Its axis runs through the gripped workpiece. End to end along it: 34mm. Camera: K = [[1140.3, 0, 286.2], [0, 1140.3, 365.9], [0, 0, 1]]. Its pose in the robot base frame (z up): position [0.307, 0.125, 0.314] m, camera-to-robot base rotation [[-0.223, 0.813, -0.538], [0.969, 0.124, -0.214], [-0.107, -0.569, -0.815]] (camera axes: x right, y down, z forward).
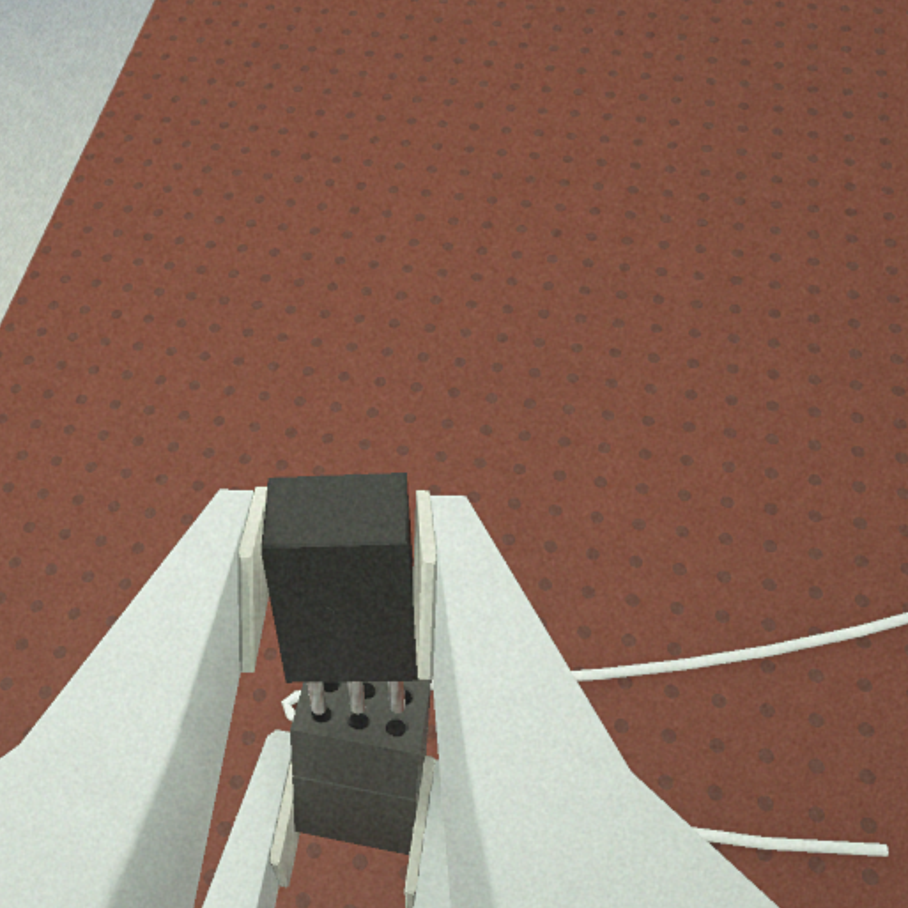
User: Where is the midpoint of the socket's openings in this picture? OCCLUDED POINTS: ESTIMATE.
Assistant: [362, 704]

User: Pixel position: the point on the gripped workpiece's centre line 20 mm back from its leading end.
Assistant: [345, 589]

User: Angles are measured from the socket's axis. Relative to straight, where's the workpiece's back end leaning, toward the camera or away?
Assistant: It's leaning toward the camera.

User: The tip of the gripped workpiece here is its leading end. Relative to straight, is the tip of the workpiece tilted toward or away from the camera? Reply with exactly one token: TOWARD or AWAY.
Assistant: AWAY

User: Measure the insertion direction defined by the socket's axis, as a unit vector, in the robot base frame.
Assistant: [0.32, 0.00, -0.95]

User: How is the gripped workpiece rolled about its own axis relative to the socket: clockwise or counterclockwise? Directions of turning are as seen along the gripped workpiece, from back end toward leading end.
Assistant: counterclockwise

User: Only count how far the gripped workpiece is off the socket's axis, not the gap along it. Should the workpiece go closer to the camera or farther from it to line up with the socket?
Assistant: Farther

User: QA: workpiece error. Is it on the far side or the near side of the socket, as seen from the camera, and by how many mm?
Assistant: Near side, 2.8 mm

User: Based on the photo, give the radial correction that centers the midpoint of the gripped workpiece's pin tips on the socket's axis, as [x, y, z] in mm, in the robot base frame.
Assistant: [-2.7, 0.0, -0.9]

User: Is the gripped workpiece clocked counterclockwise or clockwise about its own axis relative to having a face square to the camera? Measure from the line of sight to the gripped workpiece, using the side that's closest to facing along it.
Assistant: clockwise

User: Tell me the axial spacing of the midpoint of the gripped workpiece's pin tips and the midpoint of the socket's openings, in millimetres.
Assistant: 6.6

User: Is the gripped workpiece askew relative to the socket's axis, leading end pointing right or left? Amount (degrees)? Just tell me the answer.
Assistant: 4.9° right

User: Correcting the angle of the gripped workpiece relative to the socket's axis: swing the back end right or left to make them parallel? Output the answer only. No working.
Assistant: right

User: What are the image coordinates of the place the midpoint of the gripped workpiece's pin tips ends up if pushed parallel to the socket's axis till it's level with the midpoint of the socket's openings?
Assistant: [358, 721]

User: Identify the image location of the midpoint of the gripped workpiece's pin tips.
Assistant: [358, 690]

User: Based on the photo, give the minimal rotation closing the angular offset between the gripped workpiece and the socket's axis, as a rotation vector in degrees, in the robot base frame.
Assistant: [-4, -3, -1]
